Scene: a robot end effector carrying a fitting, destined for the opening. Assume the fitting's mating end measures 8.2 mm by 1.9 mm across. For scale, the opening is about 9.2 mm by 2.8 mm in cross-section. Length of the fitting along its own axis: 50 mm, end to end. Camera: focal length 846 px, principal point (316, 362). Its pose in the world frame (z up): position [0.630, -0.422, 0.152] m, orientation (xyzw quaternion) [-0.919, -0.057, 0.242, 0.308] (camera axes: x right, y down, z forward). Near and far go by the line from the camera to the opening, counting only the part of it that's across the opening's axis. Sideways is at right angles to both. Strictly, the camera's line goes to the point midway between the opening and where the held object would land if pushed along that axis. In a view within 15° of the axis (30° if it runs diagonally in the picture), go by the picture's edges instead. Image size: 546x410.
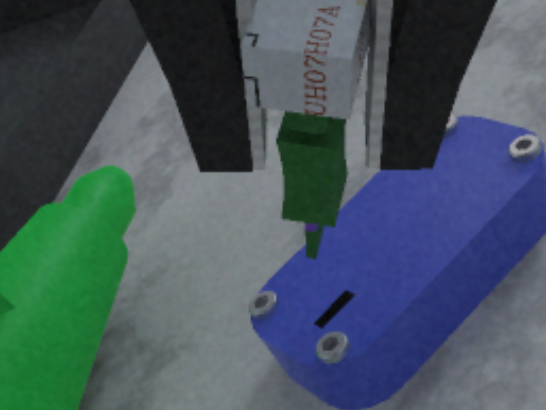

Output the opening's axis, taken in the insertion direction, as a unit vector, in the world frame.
[0.00, 0.00, -1.00]
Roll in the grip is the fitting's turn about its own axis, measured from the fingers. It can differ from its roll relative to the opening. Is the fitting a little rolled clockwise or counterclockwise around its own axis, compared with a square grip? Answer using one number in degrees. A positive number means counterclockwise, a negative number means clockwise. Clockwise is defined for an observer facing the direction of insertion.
-12
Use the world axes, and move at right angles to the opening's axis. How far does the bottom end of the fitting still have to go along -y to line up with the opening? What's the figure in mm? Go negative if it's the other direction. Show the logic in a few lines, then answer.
Move right ≈ -3.5 mm, along [0.80, 0.60, 0.00]
Move farther from the camera ≈ -5.2 mm, along [-0.60, 0.80, 0.00]
y: -3.5 × 0.6 + -5.2 × 0.8 = -6.3 mm
So: 6.3
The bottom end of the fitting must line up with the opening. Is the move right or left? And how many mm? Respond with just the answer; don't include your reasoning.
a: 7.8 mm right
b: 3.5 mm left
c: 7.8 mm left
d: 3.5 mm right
b
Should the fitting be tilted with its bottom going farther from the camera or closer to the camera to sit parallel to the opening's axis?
Closer
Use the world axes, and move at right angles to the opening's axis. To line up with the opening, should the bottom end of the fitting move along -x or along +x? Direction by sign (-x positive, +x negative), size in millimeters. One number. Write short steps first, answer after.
Move right ≈ -3.5 mm, along [0.80, 0.60, 0.00]
Move farther from the camera ≈ -5.2 mm, along [-0.60, 0.80, 0.00]
x: -3.5 × 0.8 + -5.2 × -0.6 = 0.3 mm
So: -0.3
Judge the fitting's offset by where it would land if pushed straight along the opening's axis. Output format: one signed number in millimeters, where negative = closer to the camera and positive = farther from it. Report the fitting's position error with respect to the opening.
5.2
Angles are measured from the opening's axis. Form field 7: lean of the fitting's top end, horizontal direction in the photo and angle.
Right, 18°
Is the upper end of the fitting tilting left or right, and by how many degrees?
Right, 18 degrees
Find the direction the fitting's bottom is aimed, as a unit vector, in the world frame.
[-0.43, 0.06, -0.90]
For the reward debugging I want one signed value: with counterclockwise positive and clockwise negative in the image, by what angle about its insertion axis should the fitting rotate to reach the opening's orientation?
-35°
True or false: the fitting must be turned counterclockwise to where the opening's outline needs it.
False
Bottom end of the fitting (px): (315, 241)
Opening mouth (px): (334, 309)
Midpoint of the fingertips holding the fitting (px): (316, 144)
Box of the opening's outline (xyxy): [313, 289, 355, 328]
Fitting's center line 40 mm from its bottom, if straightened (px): (204, 54)
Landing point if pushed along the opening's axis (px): (340, 283)
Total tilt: 26°
